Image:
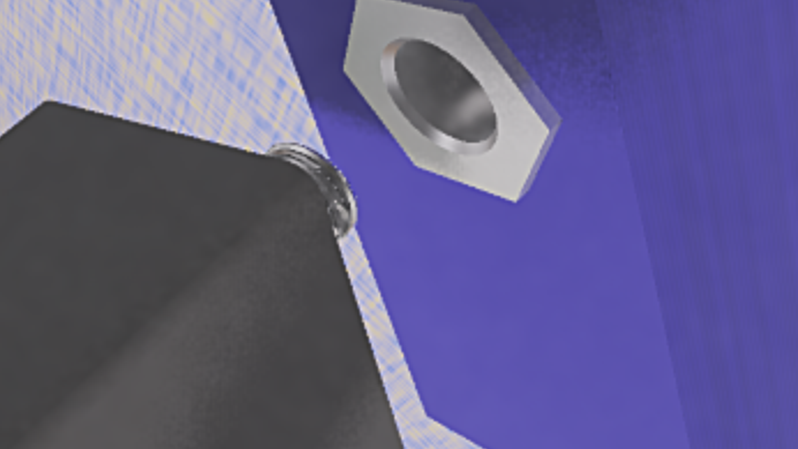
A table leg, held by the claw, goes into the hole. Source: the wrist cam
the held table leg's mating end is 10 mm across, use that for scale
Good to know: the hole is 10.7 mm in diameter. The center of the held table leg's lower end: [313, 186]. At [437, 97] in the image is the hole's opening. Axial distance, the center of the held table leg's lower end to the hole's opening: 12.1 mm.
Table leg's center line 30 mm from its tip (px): [68, 415]
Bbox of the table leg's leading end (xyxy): [268, 140, 360, 230]
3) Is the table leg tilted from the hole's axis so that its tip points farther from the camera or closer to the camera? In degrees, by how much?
Farther, 8°
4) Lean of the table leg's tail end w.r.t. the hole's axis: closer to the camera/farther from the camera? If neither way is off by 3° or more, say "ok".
Closer
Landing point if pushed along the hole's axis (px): [410, 103]
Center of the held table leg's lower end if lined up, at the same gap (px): [337, 183]
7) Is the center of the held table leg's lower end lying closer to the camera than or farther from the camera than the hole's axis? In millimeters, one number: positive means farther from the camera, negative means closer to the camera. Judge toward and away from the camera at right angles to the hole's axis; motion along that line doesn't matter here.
3.8
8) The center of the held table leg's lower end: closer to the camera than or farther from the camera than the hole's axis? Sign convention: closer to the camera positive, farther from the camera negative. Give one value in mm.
-3.8
